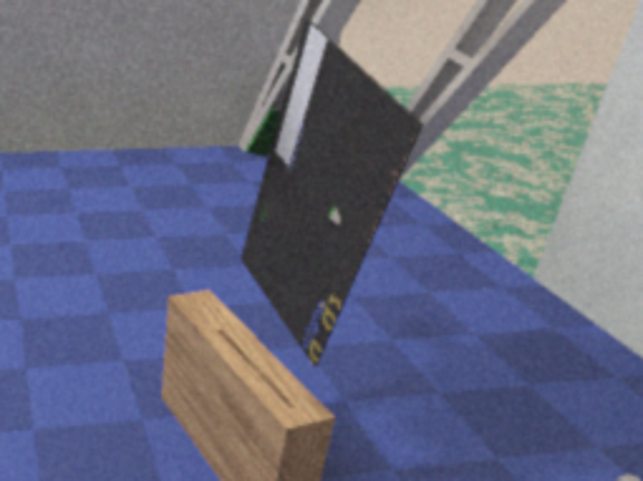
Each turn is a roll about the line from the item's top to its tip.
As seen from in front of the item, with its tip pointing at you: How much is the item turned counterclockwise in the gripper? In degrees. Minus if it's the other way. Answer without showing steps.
14
